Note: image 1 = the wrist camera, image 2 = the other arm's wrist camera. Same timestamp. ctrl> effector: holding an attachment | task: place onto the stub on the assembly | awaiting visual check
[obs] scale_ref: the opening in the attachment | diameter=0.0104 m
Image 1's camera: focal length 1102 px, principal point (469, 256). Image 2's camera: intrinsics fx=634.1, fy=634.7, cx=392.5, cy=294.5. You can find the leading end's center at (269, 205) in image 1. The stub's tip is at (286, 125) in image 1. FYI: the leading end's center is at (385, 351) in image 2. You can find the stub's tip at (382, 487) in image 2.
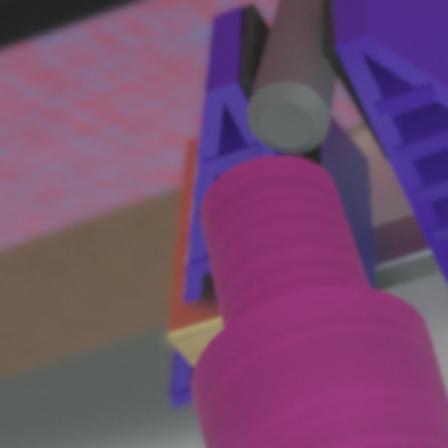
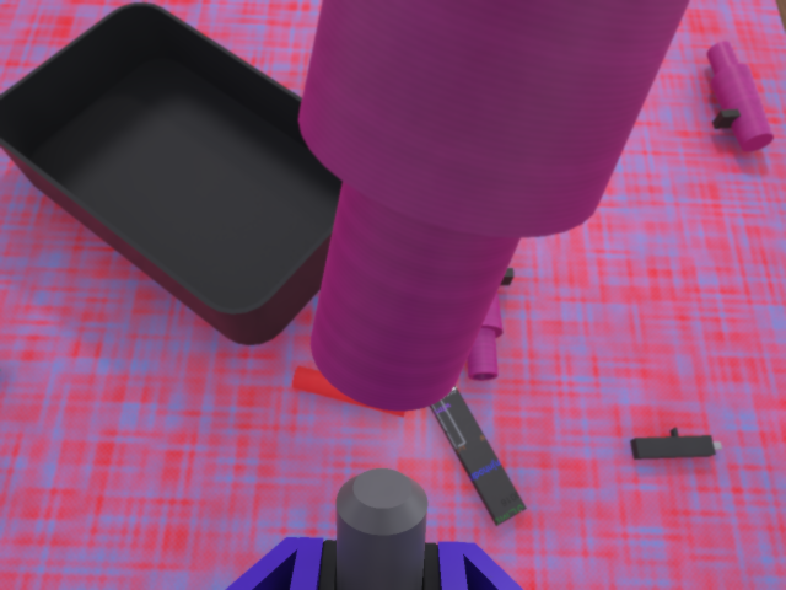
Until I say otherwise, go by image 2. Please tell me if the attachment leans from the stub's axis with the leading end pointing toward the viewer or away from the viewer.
Away
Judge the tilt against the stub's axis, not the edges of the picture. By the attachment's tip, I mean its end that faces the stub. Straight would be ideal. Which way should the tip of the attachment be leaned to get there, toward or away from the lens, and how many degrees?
Toward the lens, 16°
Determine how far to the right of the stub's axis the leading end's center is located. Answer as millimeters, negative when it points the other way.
-0.1
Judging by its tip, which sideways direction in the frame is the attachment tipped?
Left
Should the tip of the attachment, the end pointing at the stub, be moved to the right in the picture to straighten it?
Yes
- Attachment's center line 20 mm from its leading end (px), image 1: (308, 346)
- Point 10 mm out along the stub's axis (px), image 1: (277, 170)
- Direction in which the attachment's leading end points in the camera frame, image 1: [-0.30, -0.71, 0.64]
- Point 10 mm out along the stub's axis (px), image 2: (384, 410)
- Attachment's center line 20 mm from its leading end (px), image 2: (442, 175)
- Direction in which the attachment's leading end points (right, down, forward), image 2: [-0.23, 0.74, 0.64]
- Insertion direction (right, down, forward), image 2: [-0.03, 0.91, 0.41]
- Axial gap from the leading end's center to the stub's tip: 16.9 mm
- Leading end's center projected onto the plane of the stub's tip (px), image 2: (381, 488)
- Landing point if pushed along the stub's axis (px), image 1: (287, 127)
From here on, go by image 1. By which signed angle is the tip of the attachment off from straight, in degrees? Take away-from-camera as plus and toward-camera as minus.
-6°
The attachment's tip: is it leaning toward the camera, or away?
toward
